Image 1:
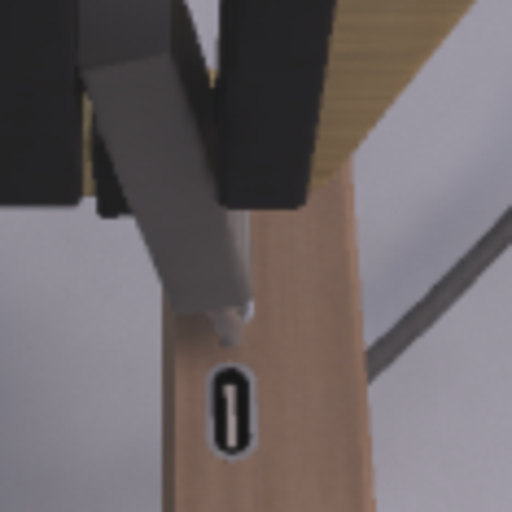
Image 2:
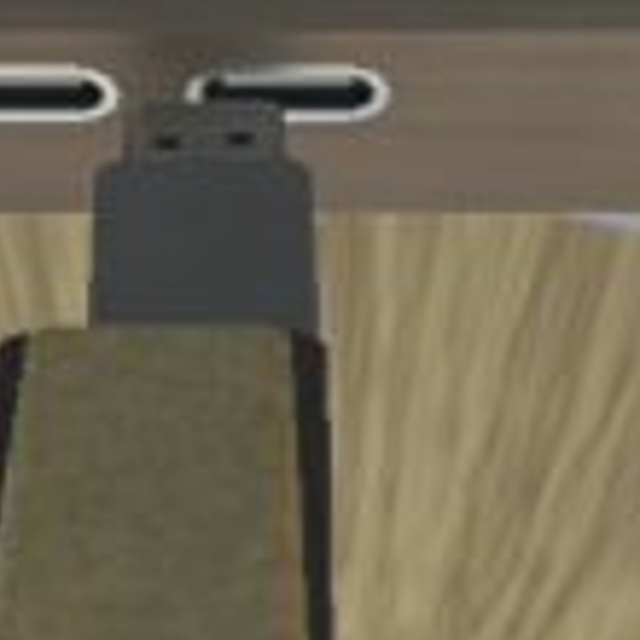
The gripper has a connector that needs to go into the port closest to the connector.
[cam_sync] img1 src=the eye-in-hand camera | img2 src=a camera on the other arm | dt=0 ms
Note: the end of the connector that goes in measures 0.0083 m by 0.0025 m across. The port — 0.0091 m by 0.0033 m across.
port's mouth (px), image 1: [228, 283]
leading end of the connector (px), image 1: [229, 311]
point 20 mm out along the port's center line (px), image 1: [240, 135]
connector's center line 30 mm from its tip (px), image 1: [147, 76]
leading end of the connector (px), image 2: [204, 116]
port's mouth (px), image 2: [288, 93]
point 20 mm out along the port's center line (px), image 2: [290, 438]
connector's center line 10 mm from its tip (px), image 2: [204, 252]
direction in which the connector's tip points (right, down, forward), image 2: [-0.02, -0.80, 0.60]
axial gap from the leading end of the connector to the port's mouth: 1.5 mm
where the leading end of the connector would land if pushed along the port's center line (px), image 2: [205, 92]
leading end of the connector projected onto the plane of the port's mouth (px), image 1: [228, 321]
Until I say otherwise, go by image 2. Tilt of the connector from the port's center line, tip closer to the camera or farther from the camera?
farther
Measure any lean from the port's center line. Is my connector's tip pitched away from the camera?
Yes.
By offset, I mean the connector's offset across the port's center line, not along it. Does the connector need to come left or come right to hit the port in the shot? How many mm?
Right, 4.3 mm
